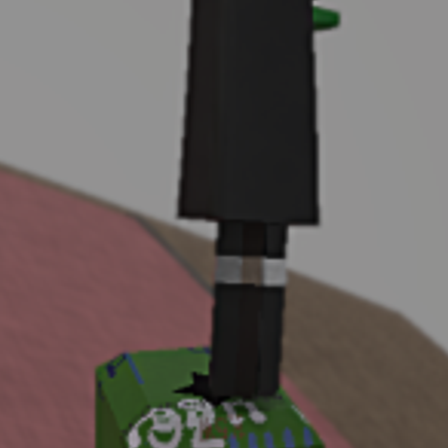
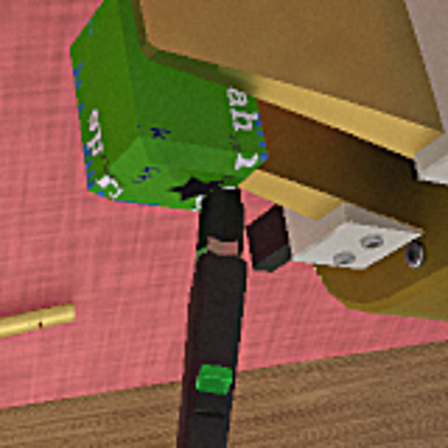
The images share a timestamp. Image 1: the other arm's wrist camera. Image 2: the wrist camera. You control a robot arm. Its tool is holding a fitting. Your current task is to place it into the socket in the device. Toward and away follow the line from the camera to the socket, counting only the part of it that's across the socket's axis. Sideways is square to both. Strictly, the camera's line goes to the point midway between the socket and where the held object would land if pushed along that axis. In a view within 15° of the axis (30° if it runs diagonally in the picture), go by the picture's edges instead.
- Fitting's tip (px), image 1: (239, 395)
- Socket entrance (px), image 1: (217, 388)
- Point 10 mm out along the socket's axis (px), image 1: (220, 280)
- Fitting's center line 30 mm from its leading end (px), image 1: (252, 41)
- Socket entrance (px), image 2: (195, 189)
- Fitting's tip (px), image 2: (224, 196)
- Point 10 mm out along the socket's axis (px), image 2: (205, 255)
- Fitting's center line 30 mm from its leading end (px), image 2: (208, 383)
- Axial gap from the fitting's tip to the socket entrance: 1.0 mm
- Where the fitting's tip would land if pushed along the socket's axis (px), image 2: (223, 190)
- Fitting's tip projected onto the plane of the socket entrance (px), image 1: (239, 406)
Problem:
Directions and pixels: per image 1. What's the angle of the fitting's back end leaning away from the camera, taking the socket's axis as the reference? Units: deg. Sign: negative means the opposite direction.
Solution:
18
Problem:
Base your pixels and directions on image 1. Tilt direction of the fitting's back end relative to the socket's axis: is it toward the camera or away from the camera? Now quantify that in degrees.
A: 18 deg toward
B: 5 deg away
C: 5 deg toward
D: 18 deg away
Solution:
D
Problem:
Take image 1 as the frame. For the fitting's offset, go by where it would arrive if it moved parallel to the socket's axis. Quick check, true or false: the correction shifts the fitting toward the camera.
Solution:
False
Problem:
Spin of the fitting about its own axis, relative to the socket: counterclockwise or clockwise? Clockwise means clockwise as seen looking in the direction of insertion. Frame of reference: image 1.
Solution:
Counterclockwise
